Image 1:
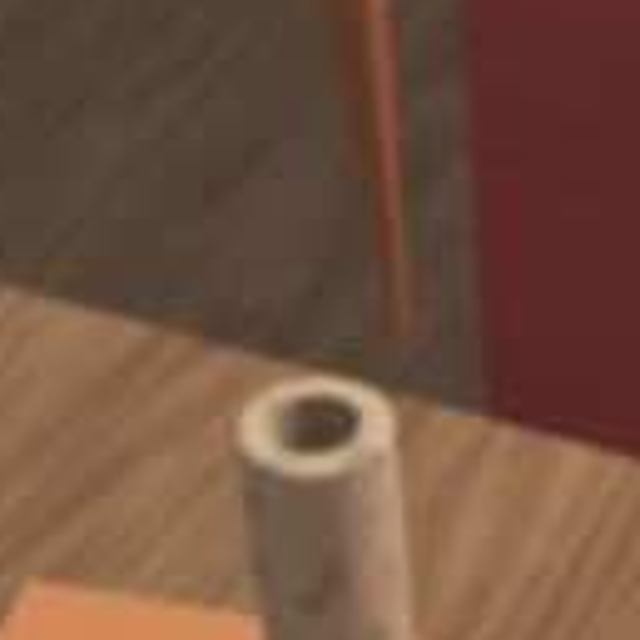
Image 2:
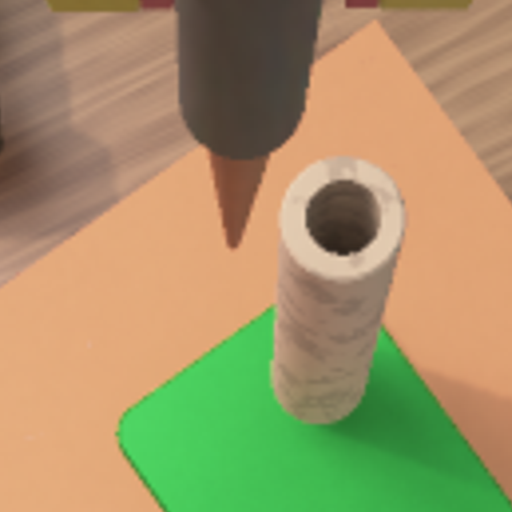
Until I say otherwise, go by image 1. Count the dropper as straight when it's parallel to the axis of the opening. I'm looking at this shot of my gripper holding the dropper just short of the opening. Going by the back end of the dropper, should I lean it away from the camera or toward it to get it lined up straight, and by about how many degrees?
Toward the camera, 2°

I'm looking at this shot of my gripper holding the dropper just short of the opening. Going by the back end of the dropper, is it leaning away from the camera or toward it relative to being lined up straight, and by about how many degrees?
Away from the camera, 2°

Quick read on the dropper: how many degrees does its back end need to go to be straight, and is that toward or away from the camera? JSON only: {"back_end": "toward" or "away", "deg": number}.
{"back_end": "toward", "deg": 2}

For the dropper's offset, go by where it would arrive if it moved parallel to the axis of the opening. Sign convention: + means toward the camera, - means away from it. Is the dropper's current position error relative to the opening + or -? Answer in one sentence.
The error is -.

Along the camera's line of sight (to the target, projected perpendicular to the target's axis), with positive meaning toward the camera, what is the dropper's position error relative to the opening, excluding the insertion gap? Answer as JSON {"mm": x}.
{"mm": -9.5}

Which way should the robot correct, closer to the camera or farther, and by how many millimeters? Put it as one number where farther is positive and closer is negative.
-9.5 mm

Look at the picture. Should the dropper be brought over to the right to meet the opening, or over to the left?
left

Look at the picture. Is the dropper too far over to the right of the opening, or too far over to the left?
right

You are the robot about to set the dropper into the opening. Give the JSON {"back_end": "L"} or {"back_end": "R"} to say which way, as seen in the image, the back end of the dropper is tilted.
{"back_end": "L"}

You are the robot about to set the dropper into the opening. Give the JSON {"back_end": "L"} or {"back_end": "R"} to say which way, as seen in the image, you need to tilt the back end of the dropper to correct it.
{"back_end": "R"}
